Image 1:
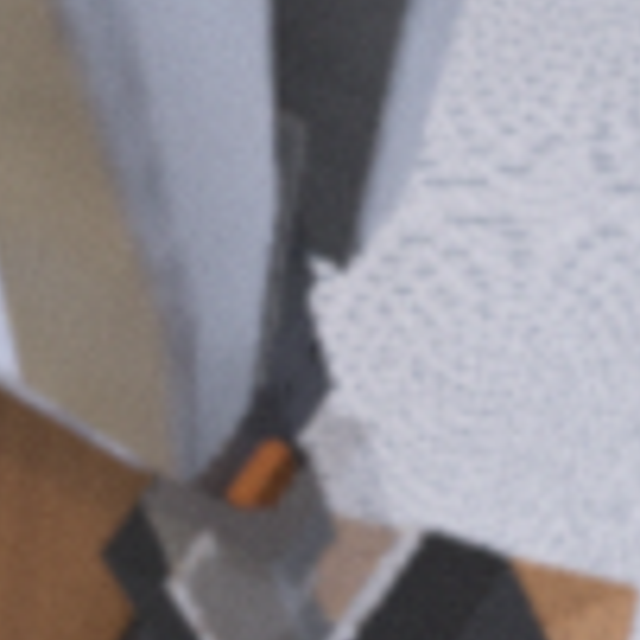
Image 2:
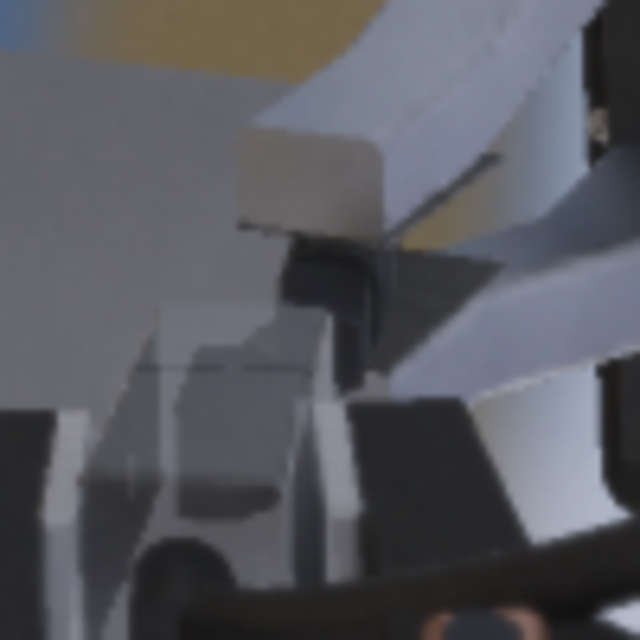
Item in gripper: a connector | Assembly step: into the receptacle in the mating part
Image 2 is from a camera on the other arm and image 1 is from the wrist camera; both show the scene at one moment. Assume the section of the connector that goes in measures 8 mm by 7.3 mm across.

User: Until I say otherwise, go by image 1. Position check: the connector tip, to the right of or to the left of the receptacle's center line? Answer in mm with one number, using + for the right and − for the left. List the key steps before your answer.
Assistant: Tip at (278, 401), receptacle at (255, 466)
Gap along the axis ≈ 11.0 mm
Pushed straight in, it lands at (305, 482)
Its miss has a component of 41.8 px to the right
Scale that way ≈ 12.02 px/mm
Offset = 41.8 / 12.02 = 3.5 mm
Answer: 3.5
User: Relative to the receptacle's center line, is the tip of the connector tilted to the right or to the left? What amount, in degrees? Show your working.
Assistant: Tip at (278, 401)
10 mm back along its center line: (250, 318)
If it were straight, that would be at (250, 318)
The difference has a component of 0.0 px to the right
At about 13.7 px/mm, that's 0.0 / 13.7 = 0.0 mm
Its back end leans asin(0.0 / 10) = 0° that way
Answer: 0 degrees
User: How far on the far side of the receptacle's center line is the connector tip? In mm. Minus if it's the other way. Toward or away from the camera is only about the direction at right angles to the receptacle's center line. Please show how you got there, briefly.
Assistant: Image 1: tip at (278, 401), receptacle at (255, 466)
Image 2: tip at (319, 355), receptacle at (246, 399)
Let g be the gap along the axis, d the offset away from image 1's camera, and s the offset to the right in image 1
s ≈ 3.5 mm
In image 1 it looks 4.0 mm out along the axis: 0.62 g + 0.79 d - 0.01 s = 4.0
In image 2 it looks 5.4 mm out along the axis: 0.39 g - 0.79 d - 0.46 s = 5.4
Solving: g = 10.9 mm, d = -3.5 mm
Answer: -3.5
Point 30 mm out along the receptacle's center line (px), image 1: (163, 218)
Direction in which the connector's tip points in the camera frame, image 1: [0.28, 0.45, 0.85]
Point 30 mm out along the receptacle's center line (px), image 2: (287, 272)
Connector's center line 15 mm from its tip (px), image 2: (334, 293)
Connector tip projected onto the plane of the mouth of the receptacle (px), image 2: (306, 407)
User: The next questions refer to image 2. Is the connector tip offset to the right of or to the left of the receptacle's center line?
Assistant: Right
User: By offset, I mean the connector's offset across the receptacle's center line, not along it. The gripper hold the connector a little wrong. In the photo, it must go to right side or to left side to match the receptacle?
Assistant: Left side
